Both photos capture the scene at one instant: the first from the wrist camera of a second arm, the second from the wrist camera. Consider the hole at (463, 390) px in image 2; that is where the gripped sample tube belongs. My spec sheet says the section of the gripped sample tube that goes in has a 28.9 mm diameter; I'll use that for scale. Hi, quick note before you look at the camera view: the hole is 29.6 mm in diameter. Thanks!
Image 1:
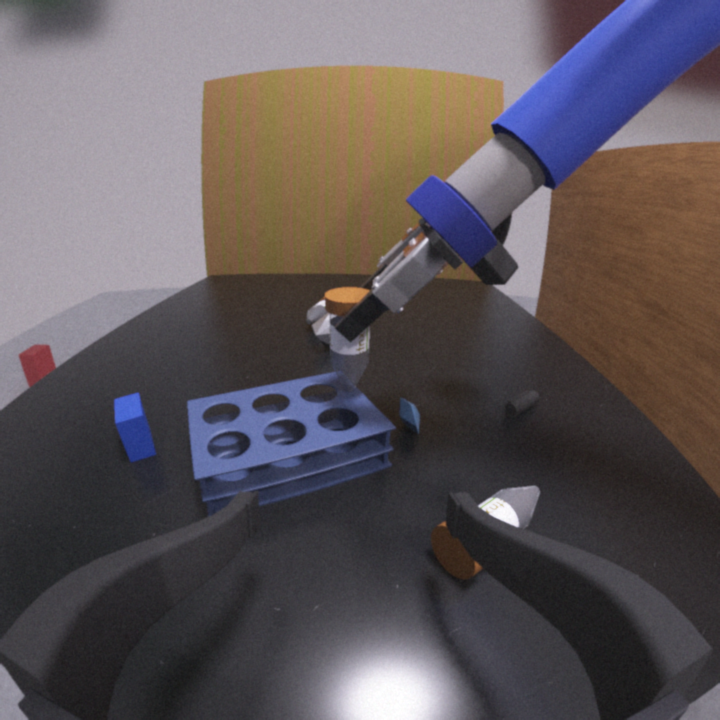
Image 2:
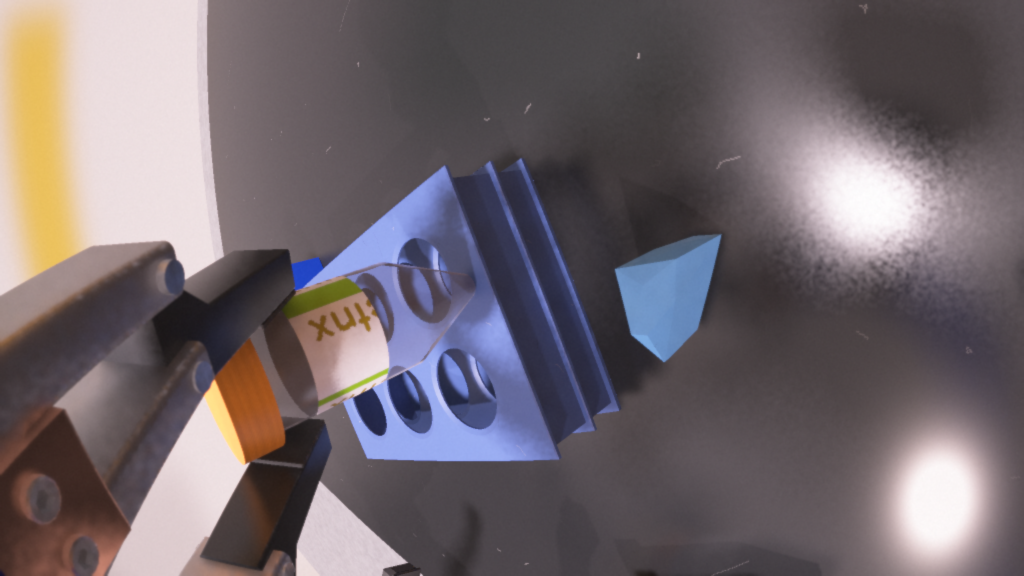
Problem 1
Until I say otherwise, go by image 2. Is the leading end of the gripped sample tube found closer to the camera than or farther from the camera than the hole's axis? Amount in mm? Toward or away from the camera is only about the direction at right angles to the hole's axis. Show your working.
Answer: Image 2: tip at (467, 285), hole at (463, 390)
Image 1: tip at (349, 389), hole at (338, 417)
Let g be the gap along the axis, d the offset away from image 2's camera, and s the offset downward in image 2
s ≈ -29.8 mm
In image 2 it looks -15.1 mm out along the axis: 0.82 g + 0.57 d + 0.06 s = -15.1
In image 1 it looks 9.2 mm across the axis (right is positive): -0.9 d + 0.44 s = 9.2
Solving: g = 1.0 mm, d = -24.8 mm
So: 24.8 mm closer
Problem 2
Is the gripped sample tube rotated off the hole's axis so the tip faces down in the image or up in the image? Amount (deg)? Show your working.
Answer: Tip at (467, 285)
50 mm back along its center line: (317, 347)
If it were straight, that would be at (315, 336)
The difference has a component of 10.0 px down in the image
At about 4.17 px/mm, that's 10.0 / 4.17 = 2.4 mm
Its rear end leans asin(2.4 / 50) = 3° that way, so its tip points up in the image
So: 3° up
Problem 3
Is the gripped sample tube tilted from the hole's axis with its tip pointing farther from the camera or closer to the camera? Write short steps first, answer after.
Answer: Tip at (467, 285)
50 mm back along its center line: (317, 347)
If it were straight, that would be at (315, 336)
The difference has a component of 2.7 px farther from the camera
At about 1.57 px/mm, that's 2.7 / 1.57 = 1.7 mm
Its rear end leans asin(1.7 / 50) = 2° that way, so its tip points closer to the camera
So: closer
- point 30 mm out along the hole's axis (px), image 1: (337, 380)
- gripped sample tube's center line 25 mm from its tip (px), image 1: (349, 361)
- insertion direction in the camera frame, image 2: [0.67, -0.25, 0.70]
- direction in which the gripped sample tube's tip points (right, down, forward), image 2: [0.67, -0.31, 0.68]
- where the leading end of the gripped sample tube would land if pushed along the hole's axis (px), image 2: (470, 284)
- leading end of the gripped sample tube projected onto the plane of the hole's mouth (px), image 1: (349, 390)
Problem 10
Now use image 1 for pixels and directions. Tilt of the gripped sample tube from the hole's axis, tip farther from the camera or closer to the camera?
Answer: farther
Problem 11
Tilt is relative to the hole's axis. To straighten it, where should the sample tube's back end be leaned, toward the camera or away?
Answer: It should be leaned away from the camera.
